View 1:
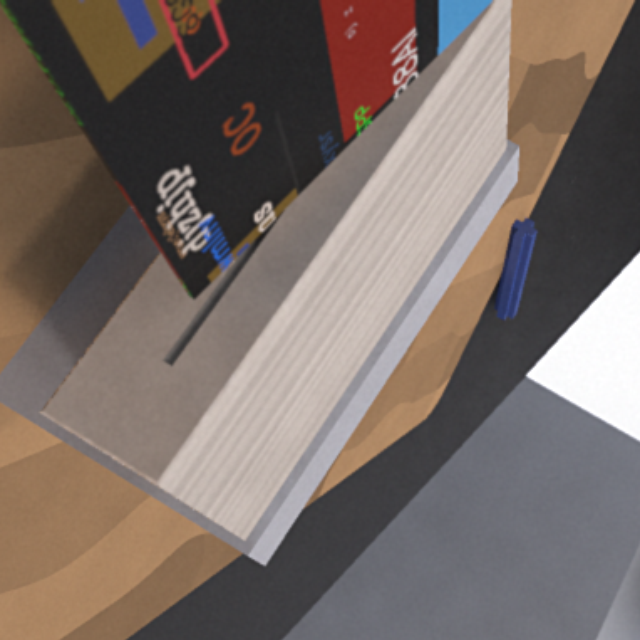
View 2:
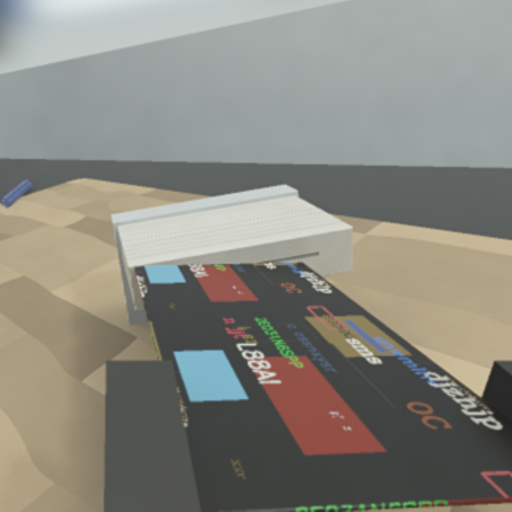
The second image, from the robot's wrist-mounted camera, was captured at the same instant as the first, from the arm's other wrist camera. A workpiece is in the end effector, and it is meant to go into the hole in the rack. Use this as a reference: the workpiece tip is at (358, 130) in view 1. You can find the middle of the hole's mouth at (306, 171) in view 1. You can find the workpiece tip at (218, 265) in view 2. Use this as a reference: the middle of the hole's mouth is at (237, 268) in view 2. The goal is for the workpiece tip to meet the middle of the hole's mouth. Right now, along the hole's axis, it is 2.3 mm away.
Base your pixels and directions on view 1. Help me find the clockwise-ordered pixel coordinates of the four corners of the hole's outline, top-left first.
(421, 3), (430, 8), (177, 358), (168, 352)
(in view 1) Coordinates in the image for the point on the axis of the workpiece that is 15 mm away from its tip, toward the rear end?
(347, 53)
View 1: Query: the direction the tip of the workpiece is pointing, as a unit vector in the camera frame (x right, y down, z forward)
[-0.07, 0.26, 0.96]
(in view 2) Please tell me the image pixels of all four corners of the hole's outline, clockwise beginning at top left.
(157, 280), (315, 252), (315, 255), (158, 283)
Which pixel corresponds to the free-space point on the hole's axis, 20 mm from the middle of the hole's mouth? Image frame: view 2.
(261, 297)
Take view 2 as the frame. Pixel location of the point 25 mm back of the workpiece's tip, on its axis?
(245, 299)
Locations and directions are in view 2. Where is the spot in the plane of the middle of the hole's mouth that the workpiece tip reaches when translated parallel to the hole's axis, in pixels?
(216, 262)
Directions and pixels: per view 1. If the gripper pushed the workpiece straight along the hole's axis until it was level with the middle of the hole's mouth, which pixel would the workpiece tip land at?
(361, 141)
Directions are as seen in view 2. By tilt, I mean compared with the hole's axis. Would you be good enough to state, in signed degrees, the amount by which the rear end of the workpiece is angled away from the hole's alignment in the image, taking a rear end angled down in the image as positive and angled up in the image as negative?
-2°
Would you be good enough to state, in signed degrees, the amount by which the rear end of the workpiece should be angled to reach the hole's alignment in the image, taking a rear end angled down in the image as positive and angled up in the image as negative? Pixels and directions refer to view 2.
+2°
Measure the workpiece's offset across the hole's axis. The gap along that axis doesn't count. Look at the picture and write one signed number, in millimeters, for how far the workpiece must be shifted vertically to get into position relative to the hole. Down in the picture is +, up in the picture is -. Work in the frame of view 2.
+2 mm
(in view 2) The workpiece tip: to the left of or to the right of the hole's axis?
left
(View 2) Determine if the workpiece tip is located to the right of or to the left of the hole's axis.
left
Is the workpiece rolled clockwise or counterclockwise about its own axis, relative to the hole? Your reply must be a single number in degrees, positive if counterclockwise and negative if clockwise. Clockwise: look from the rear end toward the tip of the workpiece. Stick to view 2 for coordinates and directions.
-9
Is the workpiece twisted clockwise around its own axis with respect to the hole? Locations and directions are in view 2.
yes
